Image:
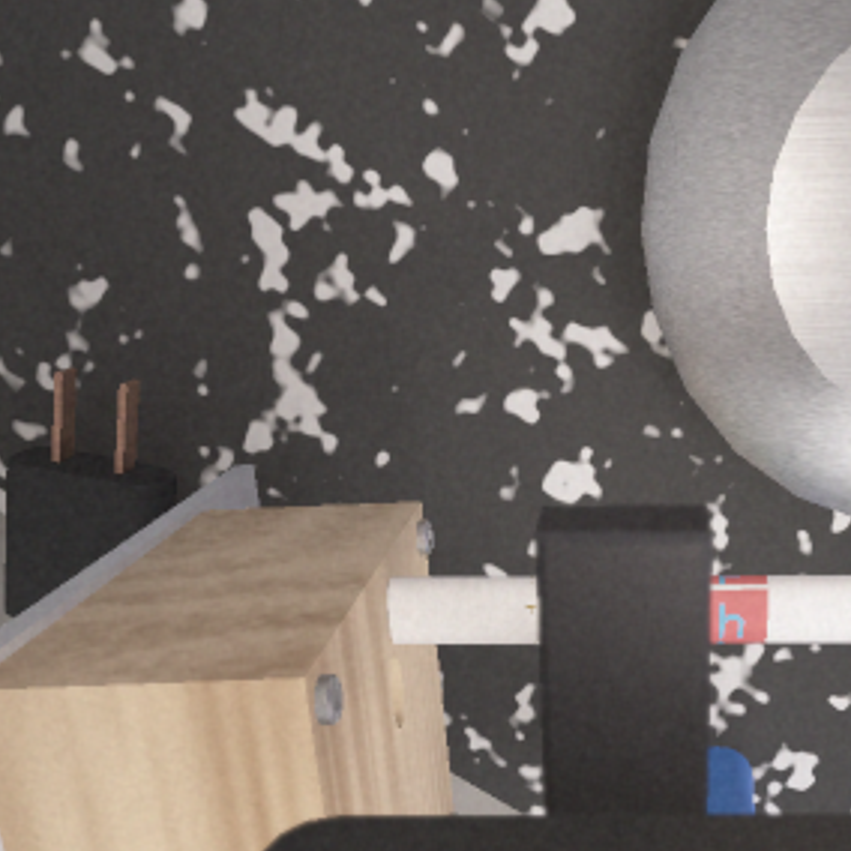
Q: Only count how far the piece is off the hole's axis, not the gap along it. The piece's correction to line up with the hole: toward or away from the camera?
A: Away

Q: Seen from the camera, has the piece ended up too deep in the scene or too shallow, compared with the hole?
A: Too shallow

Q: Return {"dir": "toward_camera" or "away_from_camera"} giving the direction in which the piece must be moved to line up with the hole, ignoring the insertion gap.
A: {"dir": "away_from_camera"}

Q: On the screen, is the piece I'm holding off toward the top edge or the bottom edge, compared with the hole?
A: top

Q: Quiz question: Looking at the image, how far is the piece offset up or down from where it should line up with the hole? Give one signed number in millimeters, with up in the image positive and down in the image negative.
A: +13 mm

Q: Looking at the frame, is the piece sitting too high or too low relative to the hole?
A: Too high

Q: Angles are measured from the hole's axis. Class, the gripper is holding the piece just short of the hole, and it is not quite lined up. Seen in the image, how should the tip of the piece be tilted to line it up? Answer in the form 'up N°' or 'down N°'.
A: down 2°
